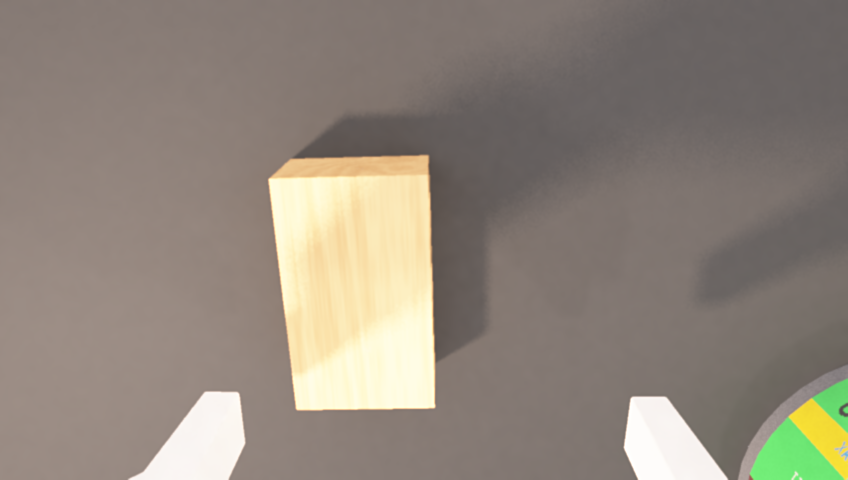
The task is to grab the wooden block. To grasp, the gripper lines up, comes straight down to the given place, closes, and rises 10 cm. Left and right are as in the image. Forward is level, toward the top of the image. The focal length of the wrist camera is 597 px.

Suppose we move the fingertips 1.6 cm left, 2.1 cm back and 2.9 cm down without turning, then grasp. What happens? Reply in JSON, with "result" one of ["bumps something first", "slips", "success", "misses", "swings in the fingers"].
{"result": "misses"}

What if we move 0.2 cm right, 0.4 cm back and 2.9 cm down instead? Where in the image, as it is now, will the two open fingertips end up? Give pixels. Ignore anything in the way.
[281, 365] and [599, 368]

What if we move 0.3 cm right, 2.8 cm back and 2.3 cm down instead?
[289, 452] and [601, 456]

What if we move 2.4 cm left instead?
[136, 417] and [519, 422]

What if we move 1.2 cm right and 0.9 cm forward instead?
[290, 384] and [686, 389]
